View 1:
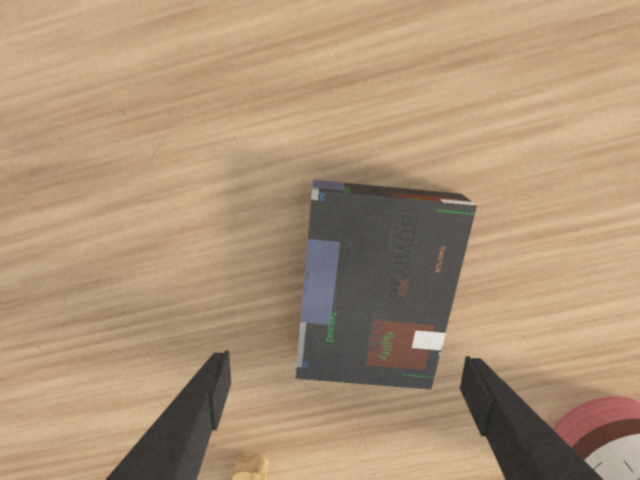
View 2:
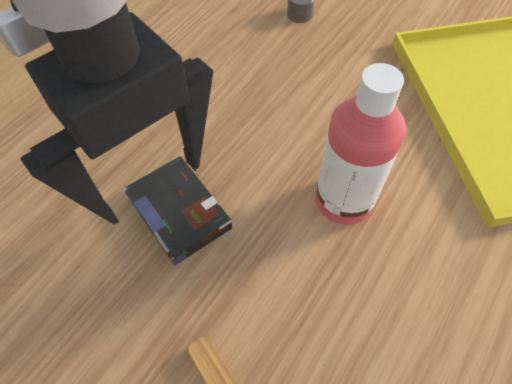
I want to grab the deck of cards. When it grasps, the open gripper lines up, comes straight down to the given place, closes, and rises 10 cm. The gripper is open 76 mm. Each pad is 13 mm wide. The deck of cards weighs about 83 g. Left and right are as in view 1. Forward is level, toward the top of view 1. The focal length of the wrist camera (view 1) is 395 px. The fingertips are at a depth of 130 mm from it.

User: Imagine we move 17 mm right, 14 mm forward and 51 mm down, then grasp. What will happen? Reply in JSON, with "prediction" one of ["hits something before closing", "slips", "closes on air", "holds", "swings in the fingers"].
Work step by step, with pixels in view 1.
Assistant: Open fingertips: [291, 264] and [465, 268]
Their height above the table: 9 mm
Way in: clear.
The fingers overlap it by 9 mm from their tips.
Width at the pads: 64 mm
Once gripped, the pads press on it head-on.
Weight: about 83 g
Center of mass: [375, 289], 12 mm horizontally from the middle of where it's gripped
The pads can hold that.
Answer: {"prediction": "holds"}
